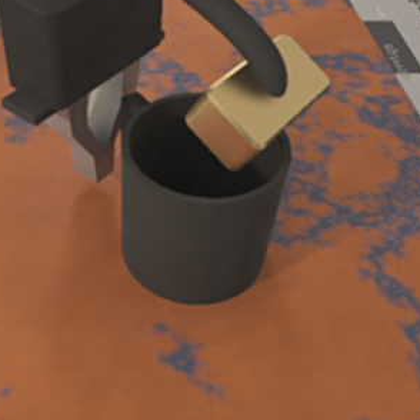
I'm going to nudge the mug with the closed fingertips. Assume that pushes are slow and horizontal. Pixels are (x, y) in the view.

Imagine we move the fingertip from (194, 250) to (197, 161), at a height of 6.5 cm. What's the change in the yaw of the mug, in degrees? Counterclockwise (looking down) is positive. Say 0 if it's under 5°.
0
